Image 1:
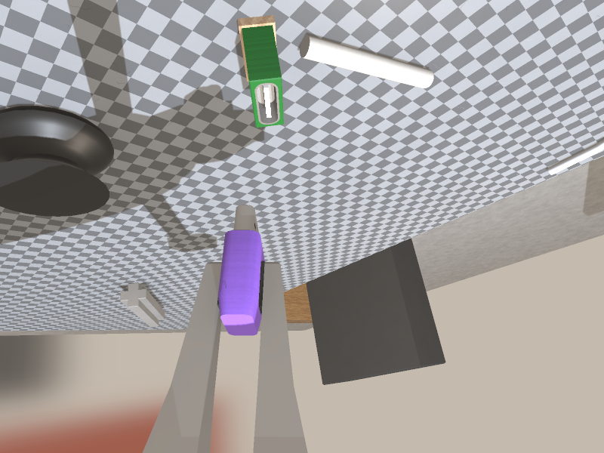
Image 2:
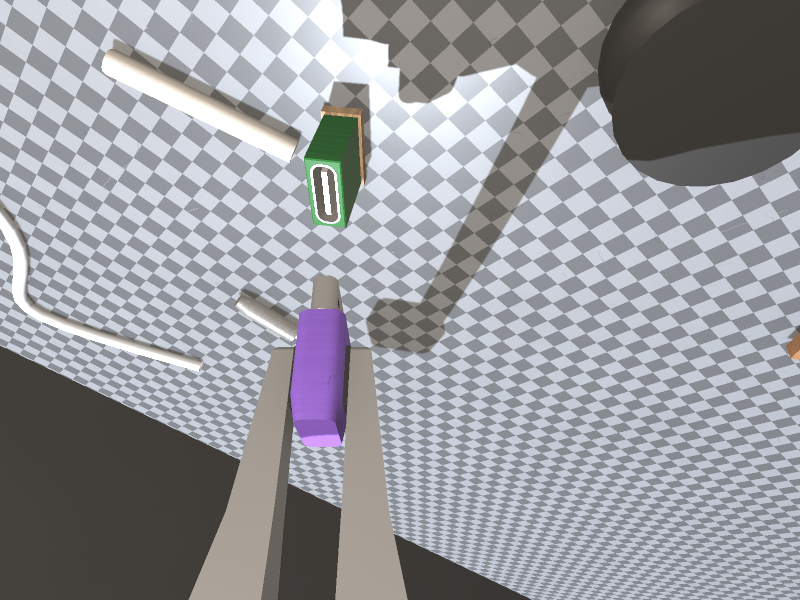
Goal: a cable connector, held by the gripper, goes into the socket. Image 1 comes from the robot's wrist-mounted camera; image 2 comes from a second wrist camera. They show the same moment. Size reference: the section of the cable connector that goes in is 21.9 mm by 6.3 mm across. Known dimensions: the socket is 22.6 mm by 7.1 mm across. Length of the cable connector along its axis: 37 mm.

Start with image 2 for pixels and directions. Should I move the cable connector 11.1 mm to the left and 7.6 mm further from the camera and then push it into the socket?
No. Swing the cable connector's rear end 11.5° to the left and 5.8° nearer to the camera, pivoting on its leading end. Then make that move, and slide it straight in.
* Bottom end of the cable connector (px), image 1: [248, 222]
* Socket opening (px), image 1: [267, 105]
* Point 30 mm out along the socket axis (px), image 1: [278, 171]
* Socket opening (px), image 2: [325, 195]
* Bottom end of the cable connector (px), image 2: [329, 297]
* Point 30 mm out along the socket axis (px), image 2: [300, 258]
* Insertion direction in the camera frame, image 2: [0.16, -0.75, 0.65]
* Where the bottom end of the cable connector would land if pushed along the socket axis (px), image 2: [363, 191]
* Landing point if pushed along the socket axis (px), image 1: [235, 114]
